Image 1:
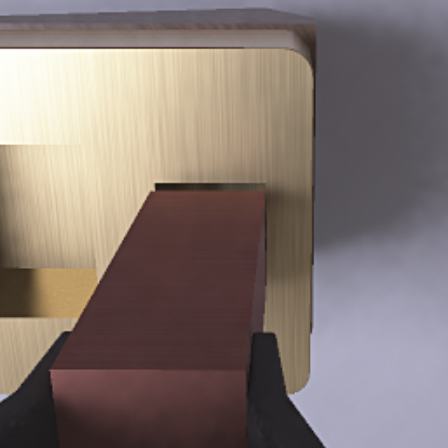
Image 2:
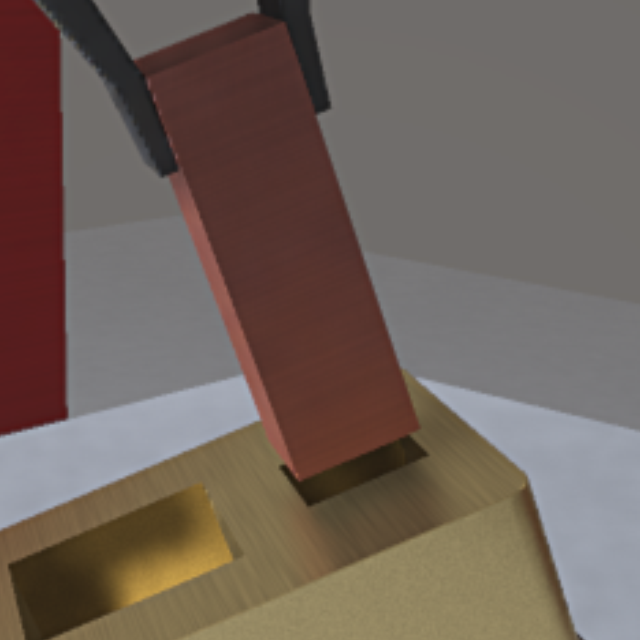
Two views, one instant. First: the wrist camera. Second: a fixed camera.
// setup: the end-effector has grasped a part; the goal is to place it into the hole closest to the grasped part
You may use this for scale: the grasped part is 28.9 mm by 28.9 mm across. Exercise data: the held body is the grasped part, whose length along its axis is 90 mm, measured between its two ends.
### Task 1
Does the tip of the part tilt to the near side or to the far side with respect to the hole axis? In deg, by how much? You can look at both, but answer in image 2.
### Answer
0°
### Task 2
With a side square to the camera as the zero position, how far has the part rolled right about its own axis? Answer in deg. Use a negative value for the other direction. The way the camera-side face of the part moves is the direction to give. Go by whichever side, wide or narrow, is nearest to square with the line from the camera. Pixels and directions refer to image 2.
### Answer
+9
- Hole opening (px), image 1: (212, 235)
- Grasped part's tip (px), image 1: (209, 244)
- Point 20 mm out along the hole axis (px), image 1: (204, 263)
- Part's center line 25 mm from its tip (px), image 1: (199, 282)
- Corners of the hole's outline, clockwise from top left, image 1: (154, 182), (265, 183), (267, 285), (160, 285)
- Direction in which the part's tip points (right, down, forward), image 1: [0.01, -0.37, 0.93]
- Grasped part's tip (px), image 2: (342, 435)
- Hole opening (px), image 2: (351, 460)
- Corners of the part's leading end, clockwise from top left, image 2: (269, 441), (383, 393), (420, 429), (299, 481)
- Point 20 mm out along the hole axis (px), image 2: (323, 381)
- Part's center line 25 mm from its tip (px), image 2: (306, 334)
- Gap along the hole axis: 6.5 mm
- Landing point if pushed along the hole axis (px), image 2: (351, 460)
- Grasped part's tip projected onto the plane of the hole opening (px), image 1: (212, 235)
